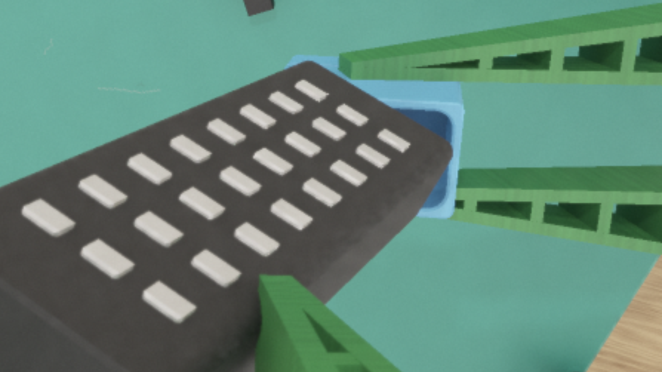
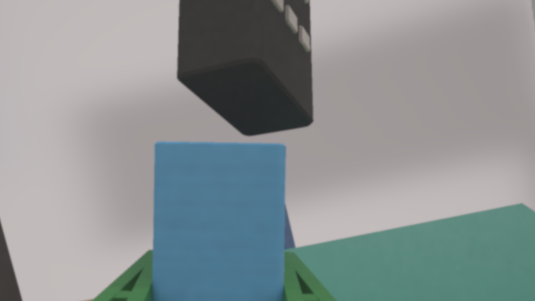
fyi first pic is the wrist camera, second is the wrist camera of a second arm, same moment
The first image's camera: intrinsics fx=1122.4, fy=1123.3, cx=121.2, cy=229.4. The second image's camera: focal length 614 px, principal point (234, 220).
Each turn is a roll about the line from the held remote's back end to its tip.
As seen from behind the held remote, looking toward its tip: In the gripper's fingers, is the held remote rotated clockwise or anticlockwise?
clockwise

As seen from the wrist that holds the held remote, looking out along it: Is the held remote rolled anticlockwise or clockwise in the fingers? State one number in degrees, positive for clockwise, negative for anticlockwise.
+24

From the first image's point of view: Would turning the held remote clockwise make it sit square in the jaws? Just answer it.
no
